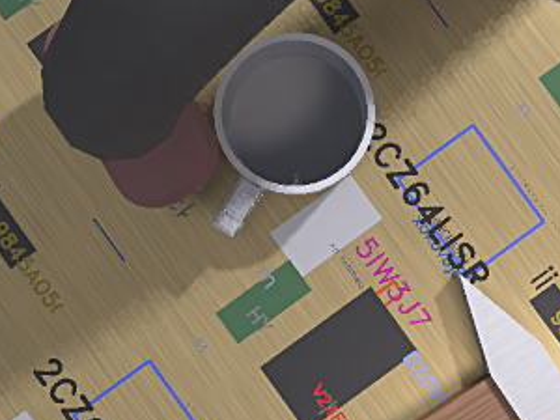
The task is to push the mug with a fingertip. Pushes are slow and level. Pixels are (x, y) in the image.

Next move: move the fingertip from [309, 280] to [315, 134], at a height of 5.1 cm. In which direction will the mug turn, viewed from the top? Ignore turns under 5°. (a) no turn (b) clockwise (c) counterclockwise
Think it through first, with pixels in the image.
In the image, it goes mostly up.
The center of mass is at [288, 129].
The push's line passes right of the center of mass.
Pushing up, right of the center of mass, turns it counterclockwise.
Answer: c
